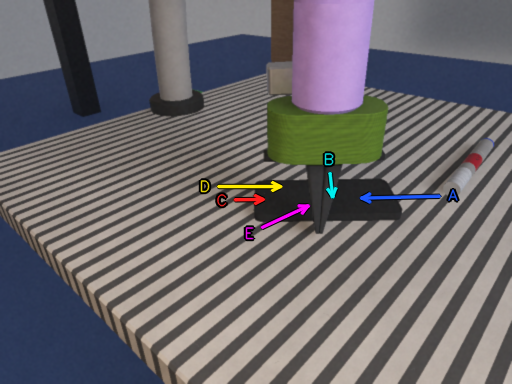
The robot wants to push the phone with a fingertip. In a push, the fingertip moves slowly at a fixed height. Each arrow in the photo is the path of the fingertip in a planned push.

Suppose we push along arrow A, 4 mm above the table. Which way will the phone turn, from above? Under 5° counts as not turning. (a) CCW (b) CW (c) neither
c
